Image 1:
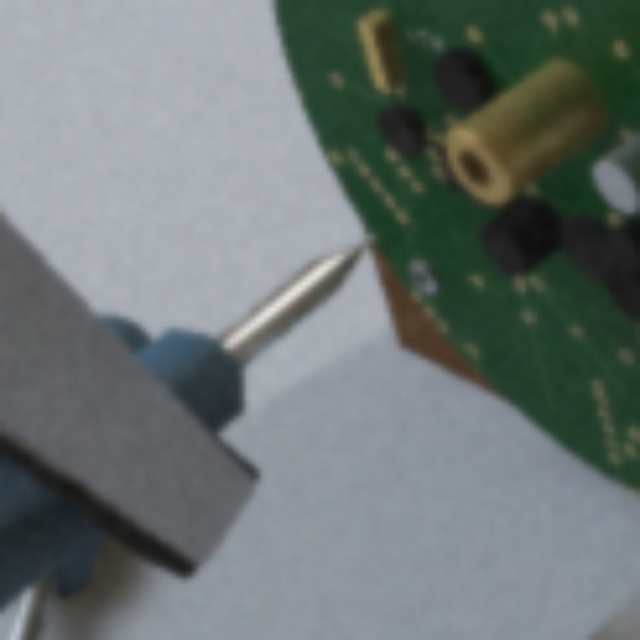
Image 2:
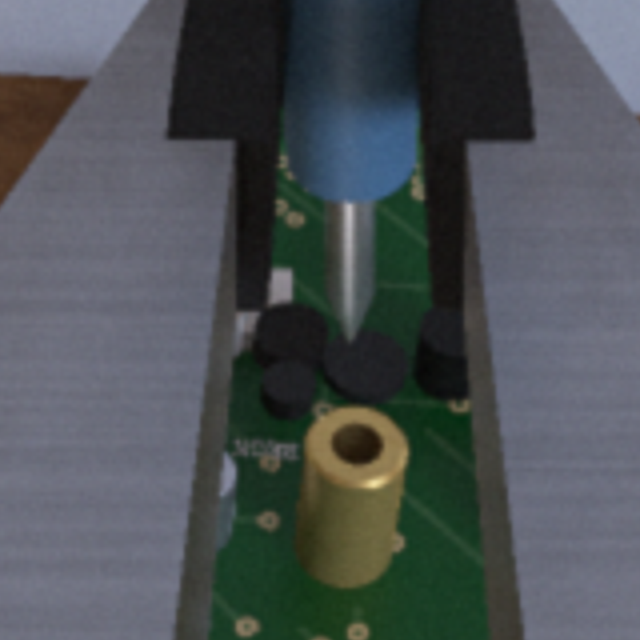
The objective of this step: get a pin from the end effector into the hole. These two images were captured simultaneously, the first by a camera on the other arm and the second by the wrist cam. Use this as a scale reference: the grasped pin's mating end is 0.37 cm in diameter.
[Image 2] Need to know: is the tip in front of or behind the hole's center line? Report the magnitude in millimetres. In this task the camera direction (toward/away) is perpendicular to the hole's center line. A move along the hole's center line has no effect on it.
2.1 mm in front
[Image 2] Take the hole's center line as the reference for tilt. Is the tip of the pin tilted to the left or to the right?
The tip is tilted to the right.
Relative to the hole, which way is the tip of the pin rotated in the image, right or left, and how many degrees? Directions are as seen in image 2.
Right, 5 degrees
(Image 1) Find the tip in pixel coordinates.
(365, 244)
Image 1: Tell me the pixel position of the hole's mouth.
(475, 169)
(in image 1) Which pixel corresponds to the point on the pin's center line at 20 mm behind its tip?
(209, 368)
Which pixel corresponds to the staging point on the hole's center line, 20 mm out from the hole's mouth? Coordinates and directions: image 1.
(320, 278)
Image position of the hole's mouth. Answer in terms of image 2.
(357, 444)
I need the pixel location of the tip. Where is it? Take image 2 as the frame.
(350, 338)
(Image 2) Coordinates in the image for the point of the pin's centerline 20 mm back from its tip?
(350, 162)
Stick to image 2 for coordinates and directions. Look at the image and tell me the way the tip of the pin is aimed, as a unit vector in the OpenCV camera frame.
[0.00, 0.77, 0.64]
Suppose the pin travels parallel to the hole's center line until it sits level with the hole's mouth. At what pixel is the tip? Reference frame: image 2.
(334, 461)
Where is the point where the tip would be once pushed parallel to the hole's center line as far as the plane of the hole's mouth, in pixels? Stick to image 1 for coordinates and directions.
(484, 159)
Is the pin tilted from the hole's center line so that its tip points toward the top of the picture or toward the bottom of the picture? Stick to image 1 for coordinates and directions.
up
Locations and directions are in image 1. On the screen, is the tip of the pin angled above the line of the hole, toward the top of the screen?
Yes
